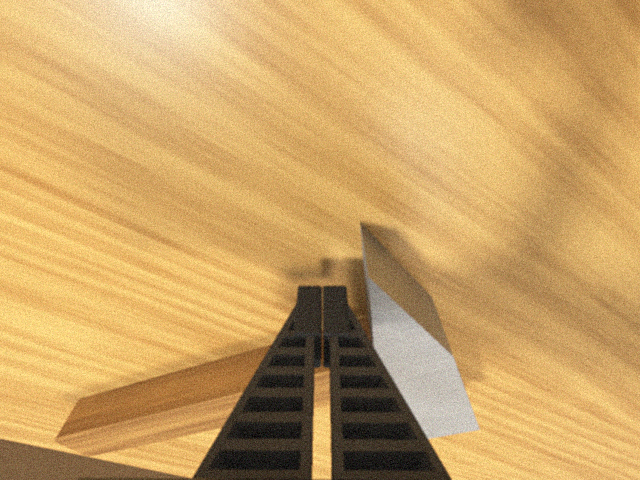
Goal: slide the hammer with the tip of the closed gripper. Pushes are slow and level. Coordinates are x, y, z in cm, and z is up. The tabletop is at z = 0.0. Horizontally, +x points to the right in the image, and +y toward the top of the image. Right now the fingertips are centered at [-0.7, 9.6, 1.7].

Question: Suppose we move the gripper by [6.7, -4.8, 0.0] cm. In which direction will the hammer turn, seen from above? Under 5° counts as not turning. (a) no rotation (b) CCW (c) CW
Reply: c

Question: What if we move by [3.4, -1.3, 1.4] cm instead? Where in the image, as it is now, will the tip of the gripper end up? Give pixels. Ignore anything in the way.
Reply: [420, 359]
